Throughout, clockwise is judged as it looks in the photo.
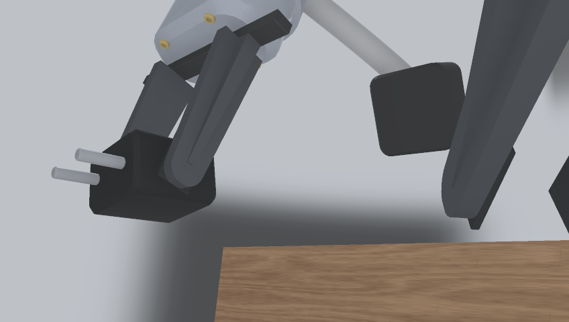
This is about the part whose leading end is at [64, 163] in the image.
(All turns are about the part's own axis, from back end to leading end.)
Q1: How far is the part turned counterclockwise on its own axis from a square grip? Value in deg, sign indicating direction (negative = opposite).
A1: 11
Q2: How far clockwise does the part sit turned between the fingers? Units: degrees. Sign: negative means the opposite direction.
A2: -11
